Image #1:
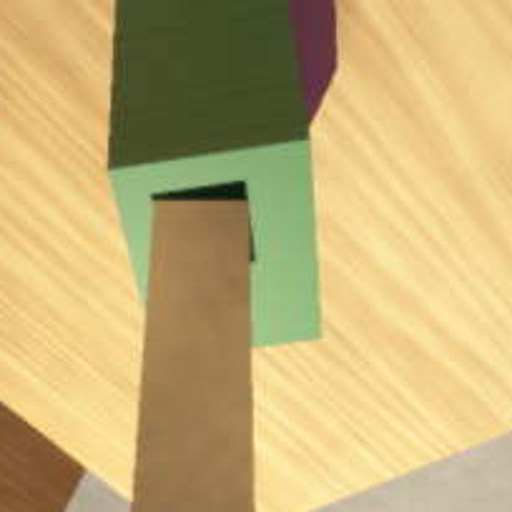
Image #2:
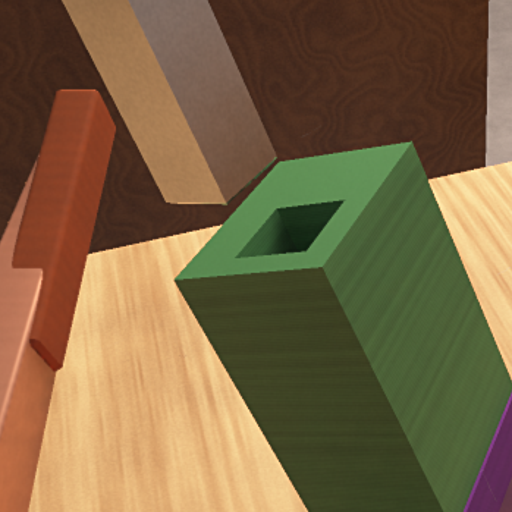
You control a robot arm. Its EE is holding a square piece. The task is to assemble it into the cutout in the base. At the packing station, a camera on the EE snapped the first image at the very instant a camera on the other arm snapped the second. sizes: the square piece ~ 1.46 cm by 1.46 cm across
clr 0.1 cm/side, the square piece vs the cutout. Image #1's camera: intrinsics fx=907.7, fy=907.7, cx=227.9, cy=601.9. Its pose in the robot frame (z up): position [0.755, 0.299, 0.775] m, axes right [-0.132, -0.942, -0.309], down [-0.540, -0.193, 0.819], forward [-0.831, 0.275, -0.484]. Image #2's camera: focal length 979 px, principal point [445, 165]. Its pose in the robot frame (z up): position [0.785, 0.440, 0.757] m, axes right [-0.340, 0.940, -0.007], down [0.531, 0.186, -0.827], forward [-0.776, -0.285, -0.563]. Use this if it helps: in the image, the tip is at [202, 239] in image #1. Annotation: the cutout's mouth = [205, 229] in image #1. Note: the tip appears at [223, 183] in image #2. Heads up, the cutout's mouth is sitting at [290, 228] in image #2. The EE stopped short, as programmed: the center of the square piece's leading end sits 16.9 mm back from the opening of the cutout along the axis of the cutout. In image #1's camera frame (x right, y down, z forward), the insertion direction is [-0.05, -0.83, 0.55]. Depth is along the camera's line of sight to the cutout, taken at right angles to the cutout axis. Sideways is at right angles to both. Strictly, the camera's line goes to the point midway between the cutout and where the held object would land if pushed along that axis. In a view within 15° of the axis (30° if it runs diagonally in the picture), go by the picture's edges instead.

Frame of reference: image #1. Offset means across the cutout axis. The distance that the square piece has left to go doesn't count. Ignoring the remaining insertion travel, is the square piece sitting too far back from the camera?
No.
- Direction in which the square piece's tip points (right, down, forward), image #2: [0.30, 0.84, 0.45]
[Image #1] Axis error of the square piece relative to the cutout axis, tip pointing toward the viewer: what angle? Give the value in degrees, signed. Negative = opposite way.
0
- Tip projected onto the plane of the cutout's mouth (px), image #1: [199, 179]
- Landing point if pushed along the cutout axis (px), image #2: [264, 259]
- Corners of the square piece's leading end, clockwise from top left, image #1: [159, 203], [243, 203], [242, 273], [164, 273]
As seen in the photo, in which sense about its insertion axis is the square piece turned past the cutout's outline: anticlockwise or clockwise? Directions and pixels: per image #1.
clockwise
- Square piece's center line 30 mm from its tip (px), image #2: [149, 29]
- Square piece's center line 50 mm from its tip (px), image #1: [196, 477]
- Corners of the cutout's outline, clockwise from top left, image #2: [276, 208], [345, 199], [306, 251], [234, 258]
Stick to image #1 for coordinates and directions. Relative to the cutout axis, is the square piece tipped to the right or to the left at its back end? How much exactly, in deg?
Left, 3 degrees
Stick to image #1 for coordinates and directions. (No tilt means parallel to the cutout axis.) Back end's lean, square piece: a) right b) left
b
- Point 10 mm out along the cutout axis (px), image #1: [207, 264]
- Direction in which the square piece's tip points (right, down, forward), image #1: [0.00, -0.84, 0.54]
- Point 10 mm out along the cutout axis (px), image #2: [268, 185]
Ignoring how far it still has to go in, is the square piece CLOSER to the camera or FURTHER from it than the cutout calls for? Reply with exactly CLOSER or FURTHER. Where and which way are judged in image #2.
CLOSER
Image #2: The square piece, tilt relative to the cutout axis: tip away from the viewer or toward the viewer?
Away
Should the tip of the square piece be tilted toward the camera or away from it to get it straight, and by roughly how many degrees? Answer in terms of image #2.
Toward the camera, 2°
